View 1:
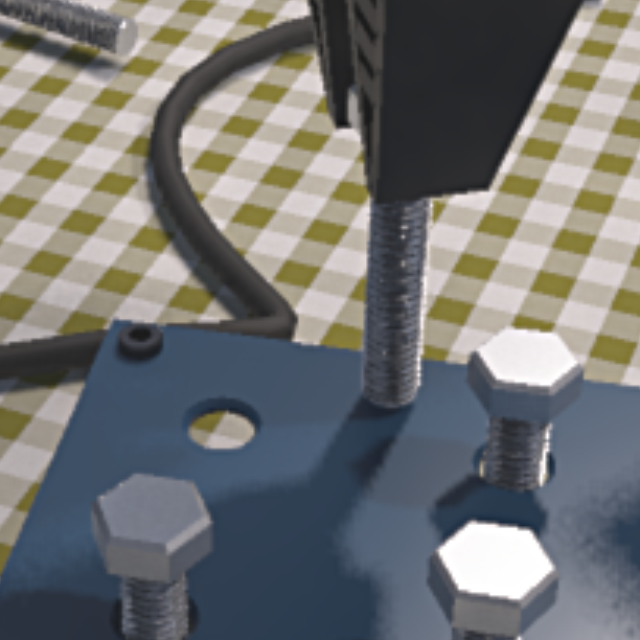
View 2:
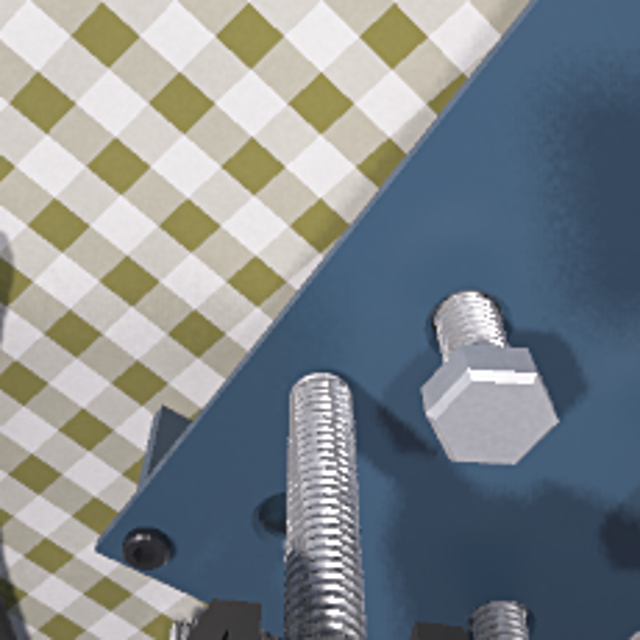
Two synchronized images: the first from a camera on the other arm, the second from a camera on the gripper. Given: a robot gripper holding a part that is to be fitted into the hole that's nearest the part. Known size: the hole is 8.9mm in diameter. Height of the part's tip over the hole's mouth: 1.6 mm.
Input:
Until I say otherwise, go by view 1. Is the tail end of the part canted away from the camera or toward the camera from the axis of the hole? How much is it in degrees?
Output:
0 degrees
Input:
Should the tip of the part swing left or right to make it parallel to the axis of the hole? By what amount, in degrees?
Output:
0 degrees
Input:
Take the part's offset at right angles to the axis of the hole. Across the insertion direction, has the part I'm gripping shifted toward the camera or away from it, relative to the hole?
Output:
It has shifted away from the camera.
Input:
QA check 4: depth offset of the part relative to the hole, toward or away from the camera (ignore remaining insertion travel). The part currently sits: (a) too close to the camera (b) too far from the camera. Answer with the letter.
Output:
b
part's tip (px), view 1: [389, 390]
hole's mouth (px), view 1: [221, 422]
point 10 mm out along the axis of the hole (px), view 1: [221, 364]
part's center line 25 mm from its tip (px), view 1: [398, 239]
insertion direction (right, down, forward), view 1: [0.02, 0.78, 0.62]
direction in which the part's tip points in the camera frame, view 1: [0.02, 0.78, 0.62]
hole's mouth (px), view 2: [290, 521]
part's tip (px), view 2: [321, 396]
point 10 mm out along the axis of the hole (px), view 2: [289, 580]
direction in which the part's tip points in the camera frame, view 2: [-0.01, -0.45, 0.89]
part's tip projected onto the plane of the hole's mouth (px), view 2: [321, 388]
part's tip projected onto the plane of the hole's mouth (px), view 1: [388, 399]
